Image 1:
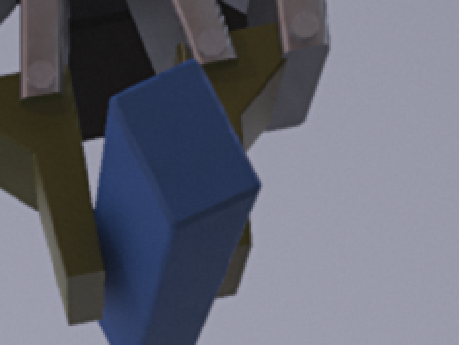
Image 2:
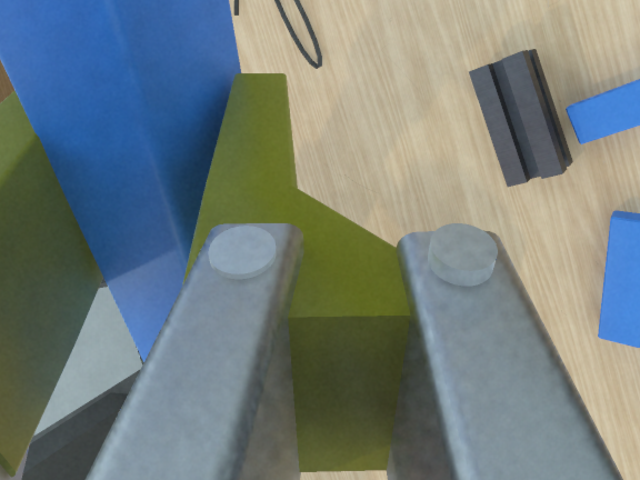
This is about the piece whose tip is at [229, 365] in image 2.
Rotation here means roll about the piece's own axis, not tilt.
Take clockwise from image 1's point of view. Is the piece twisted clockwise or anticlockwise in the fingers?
anticlockwise
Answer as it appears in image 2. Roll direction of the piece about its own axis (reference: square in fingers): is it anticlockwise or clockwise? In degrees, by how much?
clockwise, 16°
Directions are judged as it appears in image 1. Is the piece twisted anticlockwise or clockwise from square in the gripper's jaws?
anticlockwise
